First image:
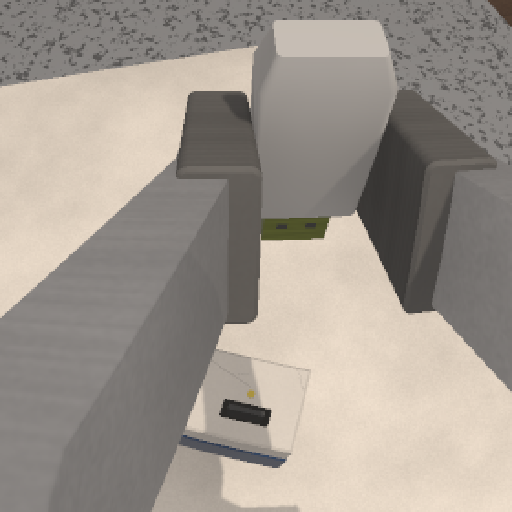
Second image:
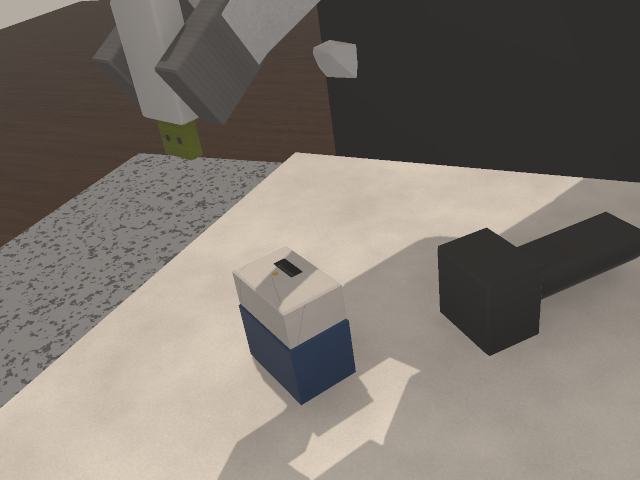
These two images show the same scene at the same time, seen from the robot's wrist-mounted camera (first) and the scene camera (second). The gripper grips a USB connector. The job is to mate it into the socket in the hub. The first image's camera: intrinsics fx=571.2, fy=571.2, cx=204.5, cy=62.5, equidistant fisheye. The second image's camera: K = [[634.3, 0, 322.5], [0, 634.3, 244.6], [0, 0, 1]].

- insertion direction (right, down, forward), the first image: [0.01, 0.71, 0.70]
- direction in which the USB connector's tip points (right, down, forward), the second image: [0.13, 0.84, 0.52]
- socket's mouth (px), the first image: (245, 412)
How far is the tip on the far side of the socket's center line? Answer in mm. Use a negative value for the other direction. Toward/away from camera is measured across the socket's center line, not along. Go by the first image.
26
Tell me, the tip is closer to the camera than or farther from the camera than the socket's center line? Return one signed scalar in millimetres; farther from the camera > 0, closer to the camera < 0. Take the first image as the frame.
26
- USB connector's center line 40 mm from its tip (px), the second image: (147, 13)
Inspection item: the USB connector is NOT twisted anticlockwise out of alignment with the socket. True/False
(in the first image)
False
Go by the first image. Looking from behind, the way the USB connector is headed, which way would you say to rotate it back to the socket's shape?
Clockwise.
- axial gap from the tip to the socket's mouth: 53 mm
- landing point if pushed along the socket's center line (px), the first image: (269, 322)
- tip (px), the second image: (184, 154)
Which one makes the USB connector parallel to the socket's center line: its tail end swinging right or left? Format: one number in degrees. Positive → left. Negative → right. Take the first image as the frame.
0
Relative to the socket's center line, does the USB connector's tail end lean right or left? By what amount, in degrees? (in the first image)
0°
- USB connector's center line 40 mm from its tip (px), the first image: (322, 87)
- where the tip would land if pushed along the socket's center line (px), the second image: (223, 299)
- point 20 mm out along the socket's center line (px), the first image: (250, 397)
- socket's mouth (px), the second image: (287, 267)
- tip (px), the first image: (292, 230)
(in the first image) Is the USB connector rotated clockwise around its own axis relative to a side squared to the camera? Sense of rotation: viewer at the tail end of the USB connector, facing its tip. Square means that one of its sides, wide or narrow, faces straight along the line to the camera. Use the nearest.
no
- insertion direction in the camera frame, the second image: [0.13, 0.84, 0.52]
